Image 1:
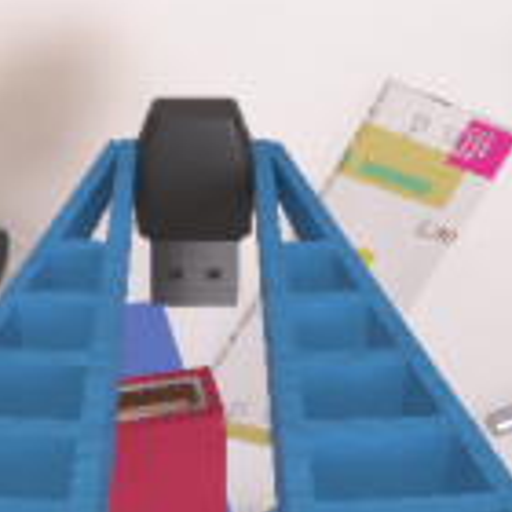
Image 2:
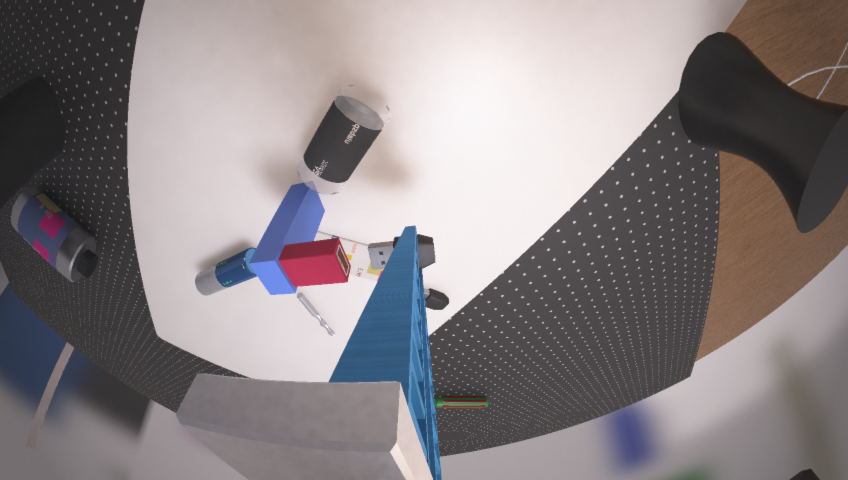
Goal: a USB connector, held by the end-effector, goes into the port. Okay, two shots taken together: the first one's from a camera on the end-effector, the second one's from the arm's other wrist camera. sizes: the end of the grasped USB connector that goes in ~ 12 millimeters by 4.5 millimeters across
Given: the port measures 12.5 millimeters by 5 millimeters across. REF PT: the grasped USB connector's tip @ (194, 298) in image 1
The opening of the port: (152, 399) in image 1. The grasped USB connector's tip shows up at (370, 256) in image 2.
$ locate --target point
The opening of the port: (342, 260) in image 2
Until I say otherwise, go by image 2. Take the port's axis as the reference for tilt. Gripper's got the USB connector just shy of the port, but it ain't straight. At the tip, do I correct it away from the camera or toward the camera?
Away
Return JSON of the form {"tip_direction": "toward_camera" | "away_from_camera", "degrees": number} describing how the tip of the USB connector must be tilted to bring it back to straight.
{"tip_direction": "away_from_camera", "degrees": 2}
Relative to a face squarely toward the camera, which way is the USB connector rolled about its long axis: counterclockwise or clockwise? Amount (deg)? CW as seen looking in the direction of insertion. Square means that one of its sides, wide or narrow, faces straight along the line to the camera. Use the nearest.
Counterclockwise, 31°
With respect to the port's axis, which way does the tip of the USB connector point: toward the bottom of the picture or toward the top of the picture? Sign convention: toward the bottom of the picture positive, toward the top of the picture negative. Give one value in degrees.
0
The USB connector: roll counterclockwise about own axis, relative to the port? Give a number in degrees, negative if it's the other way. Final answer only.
-12
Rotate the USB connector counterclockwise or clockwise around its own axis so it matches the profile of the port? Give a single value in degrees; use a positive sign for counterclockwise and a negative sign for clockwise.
12
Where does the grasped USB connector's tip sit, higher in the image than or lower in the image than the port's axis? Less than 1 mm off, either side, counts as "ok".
ok
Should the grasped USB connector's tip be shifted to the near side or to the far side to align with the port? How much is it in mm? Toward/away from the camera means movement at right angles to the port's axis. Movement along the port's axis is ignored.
Near side, 12.1 mm
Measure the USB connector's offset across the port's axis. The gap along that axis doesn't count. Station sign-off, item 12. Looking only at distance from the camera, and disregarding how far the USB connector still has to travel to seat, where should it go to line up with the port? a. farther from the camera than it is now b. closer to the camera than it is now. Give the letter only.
b
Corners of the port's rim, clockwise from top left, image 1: (104, 394), (193, 381), (201, 404), (109, 417)
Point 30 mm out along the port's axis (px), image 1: (141, 218)
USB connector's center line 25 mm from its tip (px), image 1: (194, 140)
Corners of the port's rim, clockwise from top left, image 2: (339, 246), (348, 266), (346, 274), (337, 254)
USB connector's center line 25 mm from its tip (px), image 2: (424, 251)
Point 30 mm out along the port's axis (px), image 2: (410, 252)
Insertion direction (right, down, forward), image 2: [-0.99, 0.12, 0.10]
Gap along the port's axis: 9.5 mm
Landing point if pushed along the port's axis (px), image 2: (351, 258)
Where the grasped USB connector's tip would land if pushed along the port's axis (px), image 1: (196, 350)
